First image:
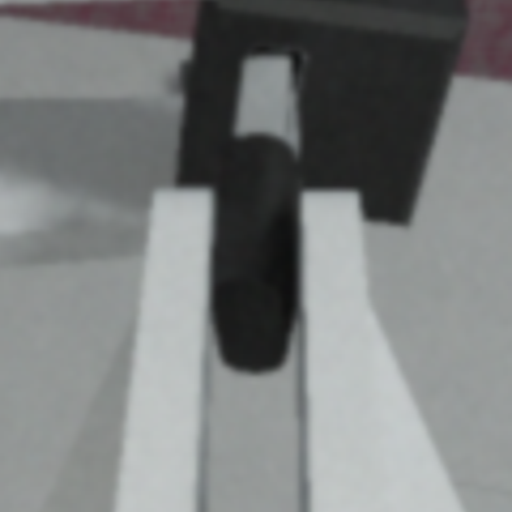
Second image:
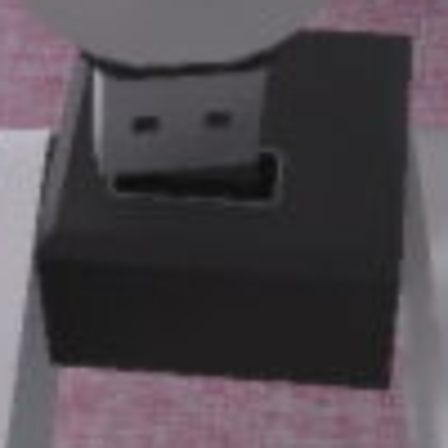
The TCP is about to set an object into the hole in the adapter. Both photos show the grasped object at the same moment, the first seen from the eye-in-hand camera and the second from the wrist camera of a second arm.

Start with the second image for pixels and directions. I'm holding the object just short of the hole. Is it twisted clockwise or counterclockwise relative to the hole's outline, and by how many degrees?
Counterclockwise, 14 degrees.

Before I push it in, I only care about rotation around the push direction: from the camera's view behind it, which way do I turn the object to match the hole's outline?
Clockwise

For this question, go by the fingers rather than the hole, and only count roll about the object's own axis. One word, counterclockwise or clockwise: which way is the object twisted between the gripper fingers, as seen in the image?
counterclockwise

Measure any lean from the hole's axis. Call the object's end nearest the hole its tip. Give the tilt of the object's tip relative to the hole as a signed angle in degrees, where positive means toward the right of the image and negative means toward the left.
-4°

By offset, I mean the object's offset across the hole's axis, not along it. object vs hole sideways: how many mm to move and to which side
1.5 mm, right
